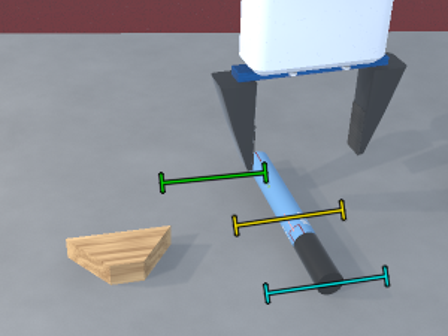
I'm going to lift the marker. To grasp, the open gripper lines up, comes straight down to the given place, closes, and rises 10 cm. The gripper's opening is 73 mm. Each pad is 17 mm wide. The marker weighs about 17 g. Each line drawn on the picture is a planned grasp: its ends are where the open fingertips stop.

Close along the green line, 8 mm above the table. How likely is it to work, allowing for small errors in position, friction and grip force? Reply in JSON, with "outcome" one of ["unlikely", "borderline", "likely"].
{"outcome": "unlikely"}
